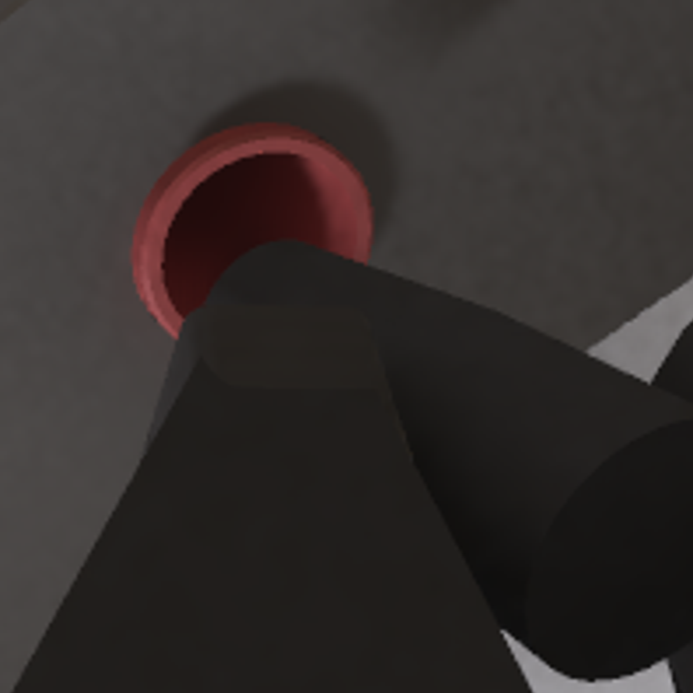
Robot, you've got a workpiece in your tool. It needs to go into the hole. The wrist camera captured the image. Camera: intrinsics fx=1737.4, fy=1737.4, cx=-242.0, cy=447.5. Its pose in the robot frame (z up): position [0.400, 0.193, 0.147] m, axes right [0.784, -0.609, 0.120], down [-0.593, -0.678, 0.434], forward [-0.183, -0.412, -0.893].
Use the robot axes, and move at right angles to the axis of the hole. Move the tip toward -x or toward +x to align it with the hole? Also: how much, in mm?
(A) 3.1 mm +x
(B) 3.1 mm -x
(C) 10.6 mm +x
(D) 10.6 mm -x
A
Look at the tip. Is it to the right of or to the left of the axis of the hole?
Left
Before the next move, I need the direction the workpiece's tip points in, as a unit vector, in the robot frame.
[-0.16, 0.13, -0.98]
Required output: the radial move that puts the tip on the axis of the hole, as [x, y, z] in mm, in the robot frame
[3.1, -1.6, 0.0]
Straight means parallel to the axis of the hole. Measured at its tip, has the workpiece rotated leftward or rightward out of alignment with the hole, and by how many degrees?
Leftward, 12°
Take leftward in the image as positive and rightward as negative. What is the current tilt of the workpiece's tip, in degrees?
12°
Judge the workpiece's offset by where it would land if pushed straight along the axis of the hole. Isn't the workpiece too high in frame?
No
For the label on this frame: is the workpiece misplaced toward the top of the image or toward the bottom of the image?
Bottom
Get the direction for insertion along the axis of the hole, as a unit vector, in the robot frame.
[0.00, 0.00, -1.00]
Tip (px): (268,316)
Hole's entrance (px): (259,250)
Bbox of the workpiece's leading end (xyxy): [198, 239, 337, 389]
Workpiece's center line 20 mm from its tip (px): (478,447)
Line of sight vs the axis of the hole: 30 degrees
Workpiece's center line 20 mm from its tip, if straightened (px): (410,452)
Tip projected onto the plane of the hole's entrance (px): (211,260)
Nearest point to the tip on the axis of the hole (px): (321,304)
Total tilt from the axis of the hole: 12 degrees
